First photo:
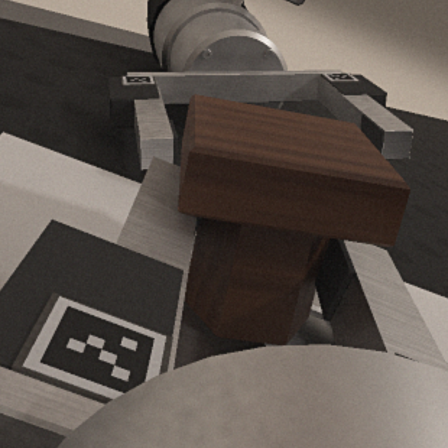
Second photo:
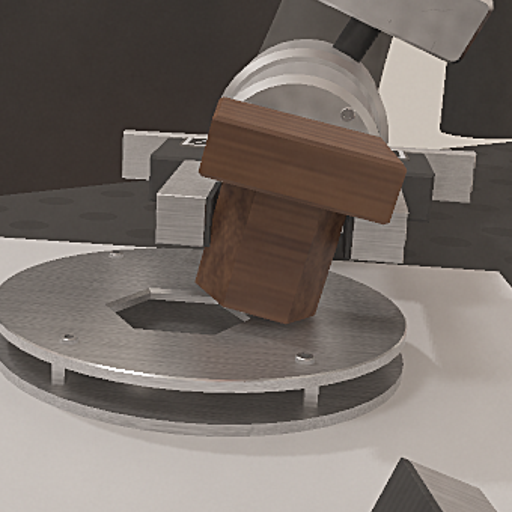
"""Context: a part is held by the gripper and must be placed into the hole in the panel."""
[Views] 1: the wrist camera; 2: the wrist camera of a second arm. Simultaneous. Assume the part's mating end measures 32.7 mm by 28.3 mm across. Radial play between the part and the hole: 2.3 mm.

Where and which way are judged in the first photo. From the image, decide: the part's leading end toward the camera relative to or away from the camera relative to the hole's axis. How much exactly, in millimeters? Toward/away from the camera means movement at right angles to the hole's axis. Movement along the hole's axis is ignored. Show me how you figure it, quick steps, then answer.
The first photo: bottom at [246, 307], hole at [307, 334]
The second photo: bottom at [254, 298], hole at [179, 309]
Let g be the gap along the axis, d the offset away from the first photo's camera, and s the offset to the right in the first photo
s ≈ -16.8 mm
In the first photo it looks -1.9 mm out along the axis: 0.89 g + 0.45 d + 0.02 s = -1.9
In the second photo it looks 4.1 mm out along the axis: 0.95 g - 0.29 d + 0.13 s = 4.1
Solving: g = 3.5 mm, d = -10.3 mm
Final answer: 10.3 mm toward

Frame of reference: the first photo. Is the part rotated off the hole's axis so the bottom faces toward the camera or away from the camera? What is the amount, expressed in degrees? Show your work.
If it were straight, the part would be seen about 63° from end-on
It's seen about 59° from end-on
Its back end leans 63 - 59 = 4° toward the camera, so its bottom points away from the camera
Final answer: 4° away

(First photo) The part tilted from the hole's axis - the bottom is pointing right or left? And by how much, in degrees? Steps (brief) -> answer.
Bottom at [246, 307]
30 mm back along its center line: [272, 199]
If it were straight, that would be at [296, 205]
The difference has a component of 23.7 px left
At about 4.17 px/mm, that's 23.7 / 4.17 = 5.7 mm
Its back end leans asin(5.7 / 30) = 11° that way, so its bottom points right
Final answer: 11° right

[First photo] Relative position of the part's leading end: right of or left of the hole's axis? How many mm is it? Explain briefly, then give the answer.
Bottom at [246, 307], hole at [307, 334]
Gap along the axis ≈ 3.5 mm
Pushed straight in, it lands at [241, 319]
Its miss has a component of 66.0 px left
Scale that way ≈ 3.93 px/mm
Offset = 66.0 / 3.93 = 16.8 mm
Final answer: 16.8 mm left

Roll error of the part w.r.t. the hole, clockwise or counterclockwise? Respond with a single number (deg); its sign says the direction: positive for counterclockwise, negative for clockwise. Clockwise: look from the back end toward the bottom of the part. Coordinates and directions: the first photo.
0

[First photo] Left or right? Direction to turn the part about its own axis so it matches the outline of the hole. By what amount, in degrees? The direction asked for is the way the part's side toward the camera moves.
0°
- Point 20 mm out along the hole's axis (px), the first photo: [339, 271]
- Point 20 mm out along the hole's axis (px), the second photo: [183, 236]
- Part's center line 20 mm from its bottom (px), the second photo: [275, 227]
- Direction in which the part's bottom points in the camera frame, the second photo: [-0.23, 0.93, 0.27]
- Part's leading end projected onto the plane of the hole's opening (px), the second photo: [253, 311]
